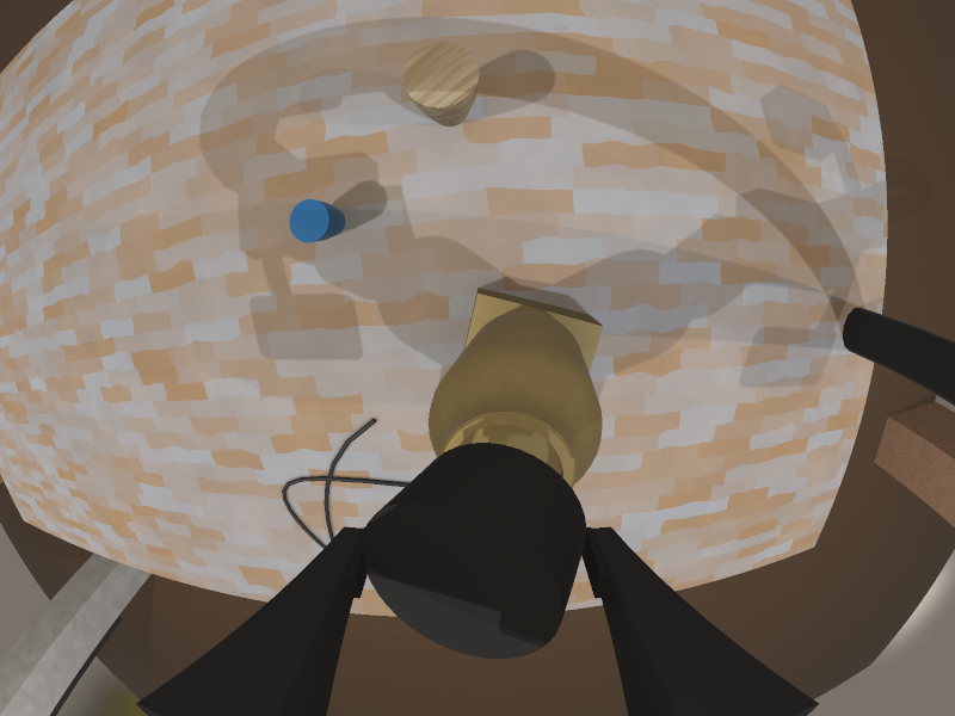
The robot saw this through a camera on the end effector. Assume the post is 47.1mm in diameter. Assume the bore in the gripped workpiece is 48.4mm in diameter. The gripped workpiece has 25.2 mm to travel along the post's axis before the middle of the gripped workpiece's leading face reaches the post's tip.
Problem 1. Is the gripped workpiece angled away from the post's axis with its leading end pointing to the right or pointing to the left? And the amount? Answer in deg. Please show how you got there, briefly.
Leading end at (497, 521)
30 mm back along its center line: (453, 591)
If it were straight, that would be at (482, 599)
The difference has a component of 30.1 px to the left
At about 4.37 px/mm, that's 30.1 / 4.37 = 6.9 mm
Its back end leans asin(6.9 / 30) = 13° that way, so its leading end points to the right
So: 13 degrees right
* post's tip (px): (506, 475)
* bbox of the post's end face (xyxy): [441, 415, 572, 526]
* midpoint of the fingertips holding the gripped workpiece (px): (477, 542)
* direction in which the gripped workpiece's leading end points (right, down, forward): [0.38, -0.23, 0.90]
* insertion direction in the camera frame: [0.16, -0.26, 0.95]
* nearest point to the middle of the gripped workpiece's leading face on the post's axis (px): (497, 521)
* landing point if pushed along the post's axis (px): (506, 476)
